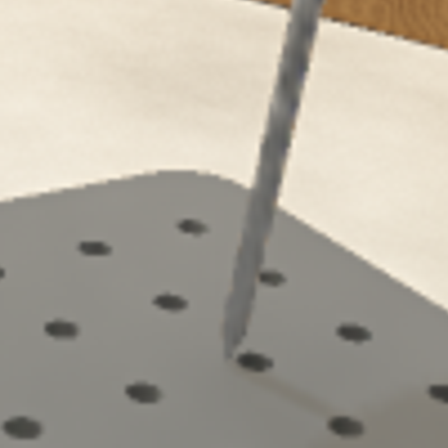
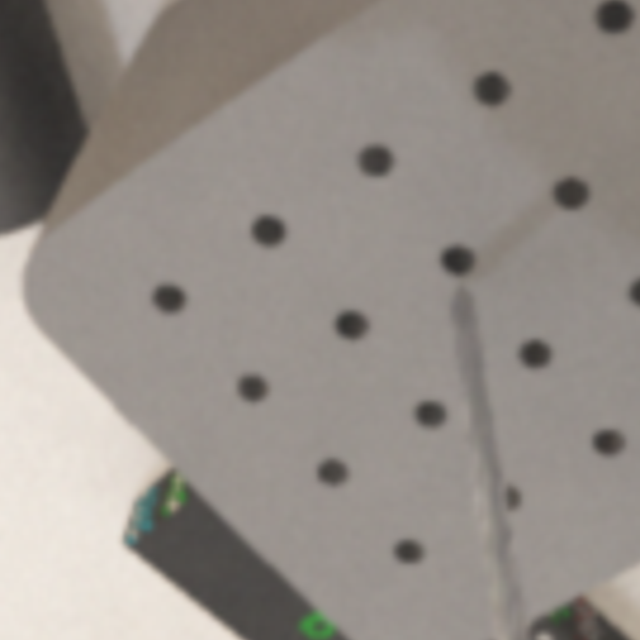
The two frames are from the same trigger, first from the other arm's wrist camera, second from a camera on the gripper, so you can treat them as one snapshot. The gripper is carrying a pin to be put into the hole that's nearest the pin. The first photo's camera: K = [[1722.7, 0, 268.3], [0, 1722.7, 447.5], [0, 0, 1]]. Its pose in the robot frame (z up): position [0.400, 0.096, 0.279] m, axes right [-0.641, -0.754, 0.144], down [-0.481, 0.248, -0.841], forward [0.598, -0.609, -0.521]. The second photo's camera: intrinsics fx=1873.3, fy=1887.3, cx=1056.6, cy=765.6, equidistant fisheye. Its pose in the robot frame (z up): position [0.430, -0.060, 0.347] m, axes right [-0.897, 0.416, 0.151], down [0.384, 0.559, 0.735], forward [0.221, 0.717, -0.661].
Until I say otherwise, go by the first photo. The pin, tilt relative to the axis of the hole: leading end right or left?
left
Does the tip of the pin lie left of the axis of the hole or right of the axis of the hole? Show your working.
Leading end at (227, 358), hole at (254, 361)
Gap along the axis ≈ 0.2 mm
Pushed straight in, it lands at (227, 360)
Its miss has a component of 27.3 px left
Scale that way ≈ 11.5 px/mm
Offset = 27.3 / 11.5 = 2.4 mm
So: left
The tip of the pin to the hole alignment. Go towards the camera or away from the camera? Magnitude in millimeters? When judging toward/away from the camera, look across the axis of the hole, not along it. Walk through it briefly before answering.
The first photo: leading end at (227, 358), hole at (254, 361)
The second photo: leading end at (460, 285), hole at (457, 260)
Let g be the gap along the axis, d the offset away from the first photo's camera, and s the offset to the right in the first photo
s ≈ -2.4 mm
In the first photo it looks -0.1 mm out along the axis: 0.88 g + 0.48 d = -0.1
In the second photo it looks 0.6 mm across the axis (right is positive): -1.0 d - 0.02 s = 0.6
Solving: g = 0.2 mm, d = -0.6 mm
So: 0.6 mm away
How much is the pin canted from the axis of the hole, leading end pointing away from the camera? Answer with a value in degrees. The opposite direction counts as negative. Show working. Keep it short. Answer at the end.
If it were straight, the pin would be seen about 61° from end-on
It's seen about 52° from end-on
Its rear end leans 61 - 52 = 9° towards the camera, so its leading end points away from the camera
So: 9
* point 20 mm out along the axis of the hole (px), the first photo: (289, 147)
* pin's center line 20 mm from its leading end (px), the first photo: (271, 164)
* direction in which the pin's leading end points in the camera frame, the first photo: [-0.19, 0.74, 0.65]
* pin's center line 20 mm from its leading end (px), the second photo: (478, 414)
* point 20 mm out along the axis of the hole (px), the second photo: (433, 396)
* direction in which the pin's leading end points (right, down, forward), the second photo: [-0.32, -0.70, 0.64]
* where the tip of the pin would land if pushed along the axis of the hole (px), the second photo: (460, 284)
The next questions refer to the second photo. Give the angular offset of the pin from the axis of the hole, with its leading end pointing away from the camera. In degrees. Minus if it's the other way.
4
